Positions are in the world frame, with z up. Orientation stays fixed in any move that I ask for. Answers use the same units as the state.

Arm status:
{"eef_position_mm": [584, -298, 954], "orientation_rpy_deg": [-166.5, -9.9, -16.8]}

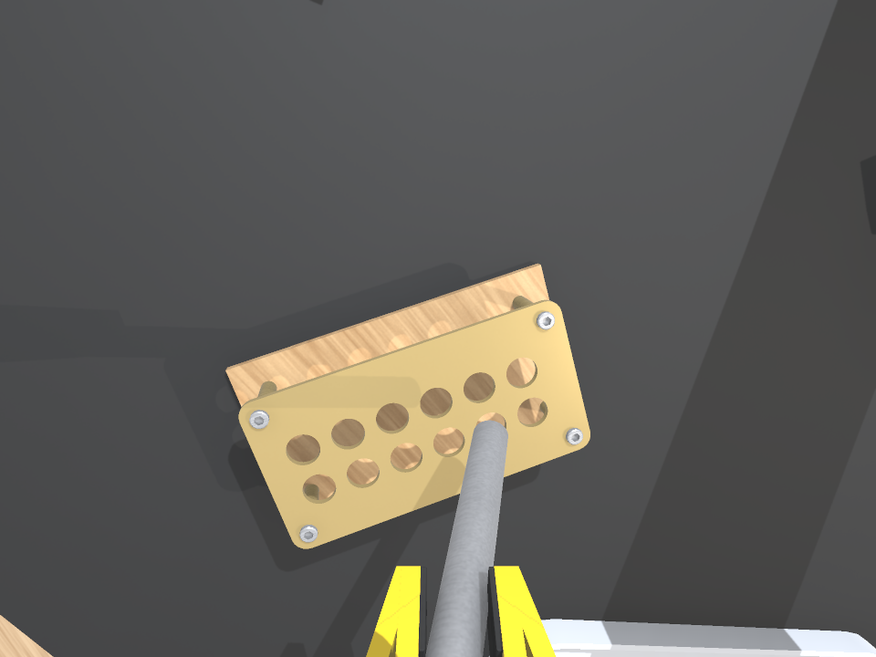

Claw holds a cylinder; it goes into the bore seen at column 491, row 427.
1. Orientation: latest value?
[-166.5, -9.9, -16.8]
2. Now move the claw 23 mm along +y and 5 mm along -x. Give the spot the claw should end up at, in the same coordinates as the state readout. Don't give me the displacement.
[579, -275, 954]
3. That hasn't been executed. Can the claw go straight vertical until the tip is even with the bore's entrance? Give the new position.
[584, -298, 934]
